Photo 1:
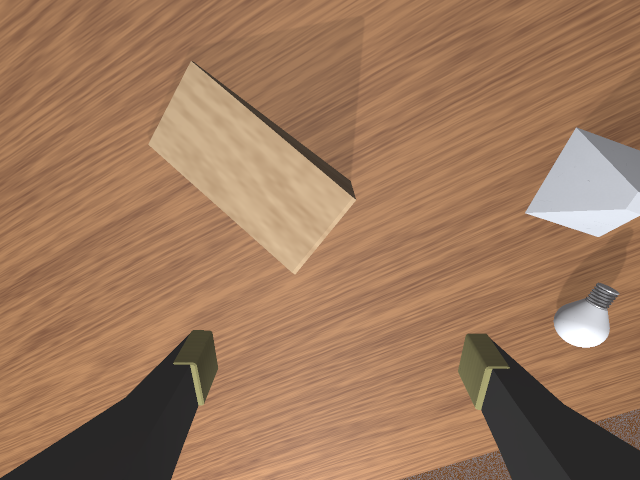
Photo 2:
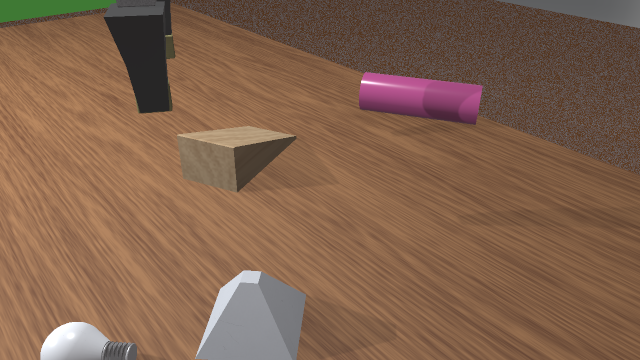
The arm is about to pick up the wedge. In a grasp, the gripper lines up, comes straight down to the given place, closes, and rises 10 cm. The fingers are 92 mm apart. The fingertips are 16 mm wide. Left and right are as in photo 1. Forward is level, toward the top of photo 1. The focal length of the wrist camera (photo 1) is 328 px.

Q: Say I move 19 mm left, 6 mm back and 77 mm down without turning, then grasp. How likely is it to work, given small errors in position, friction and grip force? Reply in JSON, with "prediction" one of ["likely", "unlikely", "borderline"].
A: {"prediction": "unlikely"}

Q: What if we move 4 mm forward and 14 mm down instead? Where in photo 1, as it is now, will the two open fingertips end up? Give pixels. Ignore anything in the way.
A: (225, 318) and (450, 320)

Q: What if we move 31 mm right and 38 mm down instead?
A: (304, 294) and (496, 296)

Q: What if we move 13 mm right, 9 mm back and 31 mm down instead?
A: (264, 319) and (460, 321)
